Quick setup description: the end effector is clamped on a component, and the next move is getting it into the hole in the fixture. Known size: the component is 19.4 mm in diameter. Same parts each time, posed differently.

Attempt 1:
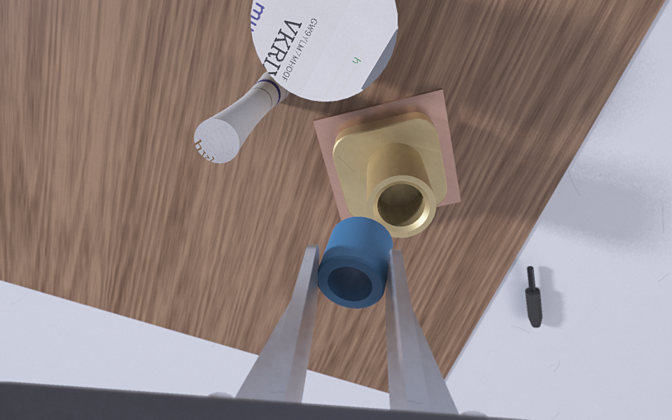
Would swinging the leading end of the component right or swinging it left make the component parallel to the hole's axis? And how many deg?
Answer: left, 10°
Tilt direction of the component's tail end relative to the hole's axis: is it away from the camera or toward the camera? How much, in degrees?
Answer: away, 8°
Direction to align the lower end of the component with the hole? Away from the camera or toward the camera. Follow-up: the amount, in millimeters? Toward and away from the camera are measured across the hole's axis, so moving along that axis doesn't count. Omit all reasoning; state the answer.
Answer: away, 16.2 mm
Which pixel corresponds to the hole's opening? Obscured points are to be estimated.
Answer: [401, 207]
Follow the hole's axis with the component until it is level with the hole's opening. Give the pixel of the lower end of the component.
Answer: [363, 175]
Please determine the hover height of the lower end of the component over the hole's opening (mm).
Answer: 58.5 mm

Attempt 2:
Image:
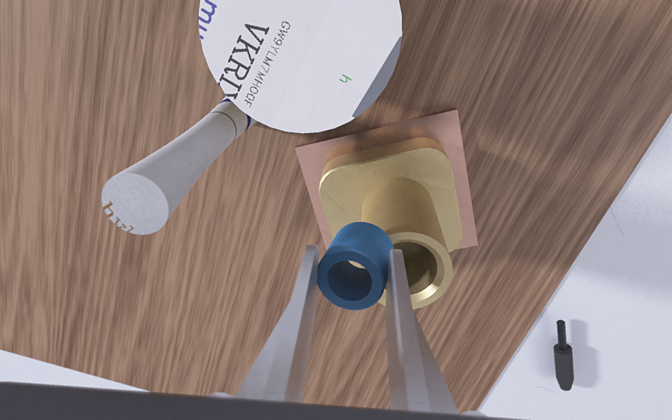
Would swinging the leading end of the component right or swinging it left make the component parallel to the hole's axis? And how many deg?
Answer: left, 10°
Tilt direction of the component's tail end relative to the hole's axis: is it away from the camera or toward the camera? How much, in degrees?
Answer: toward, 5°
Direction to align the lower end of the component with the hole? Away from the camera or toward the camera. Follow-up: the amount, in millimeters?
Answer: away, 11.7 mm
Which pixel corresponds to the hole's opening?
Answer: [406, 272]
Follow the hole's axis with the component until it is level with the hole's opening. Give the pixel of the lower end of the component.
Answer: [363, 243]
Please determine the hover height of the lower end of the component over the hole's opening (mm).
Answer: 4.3 mm

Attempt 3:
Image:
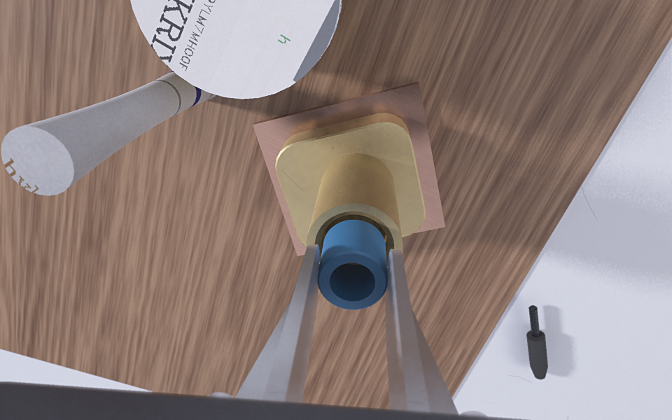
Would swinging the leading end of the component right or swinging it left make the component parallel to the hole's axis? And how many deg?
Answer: 0°
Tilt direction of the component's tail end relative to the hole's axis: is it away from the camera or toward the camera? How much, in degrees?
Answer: 0°
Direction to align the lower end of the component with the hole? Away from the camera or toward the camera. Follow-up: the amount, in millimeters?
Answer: 0.0 mm
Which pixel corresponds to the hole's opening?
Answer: [354, 247]
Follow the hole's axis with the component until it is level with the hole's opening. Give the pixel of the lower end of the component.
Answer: [354, 247]
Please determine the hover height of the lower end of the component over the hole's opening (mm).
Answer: 0.2 mm

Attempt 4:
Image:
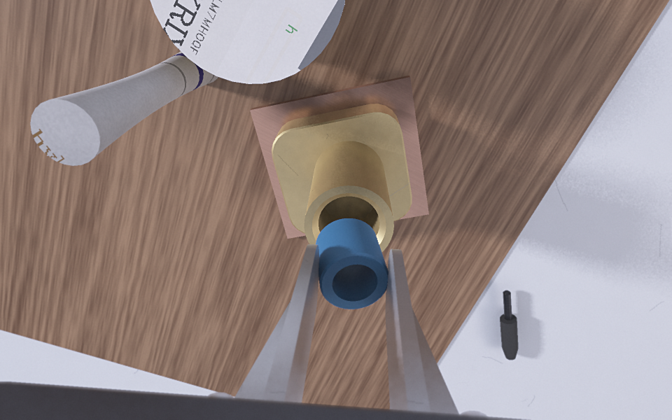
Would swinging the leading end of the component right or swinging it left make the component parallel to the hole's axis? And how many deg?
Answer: right, 7°
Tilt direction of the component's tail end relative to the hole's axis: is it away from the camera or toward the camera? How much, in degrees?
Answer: away, 3°
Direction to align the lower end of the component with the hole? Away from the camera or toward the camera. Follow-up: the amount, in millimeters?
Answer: away, 0.1 mm
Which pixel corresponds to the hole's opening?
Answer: [348, 227]
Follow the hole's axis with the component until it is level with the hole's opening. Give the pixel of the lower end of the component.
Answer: [346, 226]
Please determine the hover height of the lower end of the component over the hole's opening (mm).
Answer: 12.3 mm
